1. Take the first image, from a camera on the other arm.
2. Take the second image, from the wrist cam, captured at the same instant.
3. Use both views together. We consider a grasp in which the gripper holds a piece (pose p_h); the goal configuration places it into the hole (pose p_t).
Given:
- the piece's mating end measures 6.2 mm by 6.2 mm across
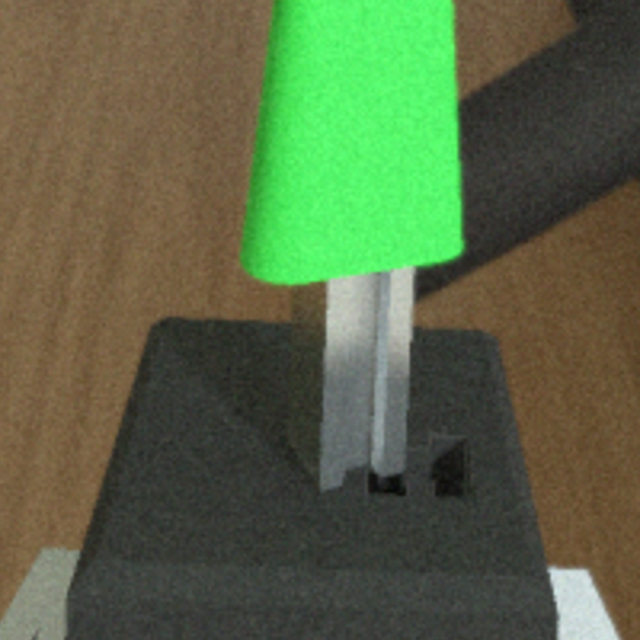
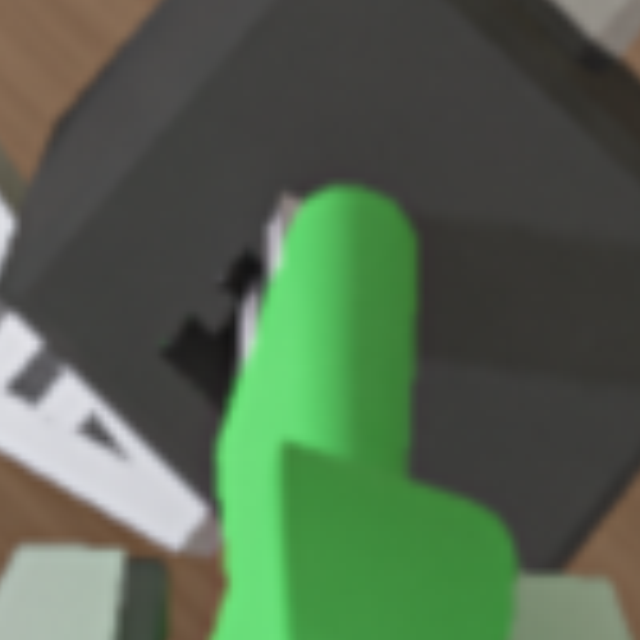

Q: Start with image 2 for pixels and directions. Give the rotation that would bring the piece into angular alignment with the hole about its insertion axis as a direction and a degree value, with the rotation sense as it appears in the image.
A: clockwise 24 deg
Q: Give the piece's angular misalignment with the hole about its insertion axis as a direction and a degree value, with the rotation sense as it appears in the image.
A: anticlockwise 24 deg
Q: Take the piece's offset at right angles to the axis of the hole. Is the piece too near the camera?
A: Yes
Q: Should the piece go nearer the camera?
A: No
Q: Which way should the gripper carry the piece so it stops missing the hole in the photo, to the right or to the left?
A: It should carry it to the left.
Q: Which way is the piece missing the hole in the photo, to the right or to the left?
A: It's missing it to the right.
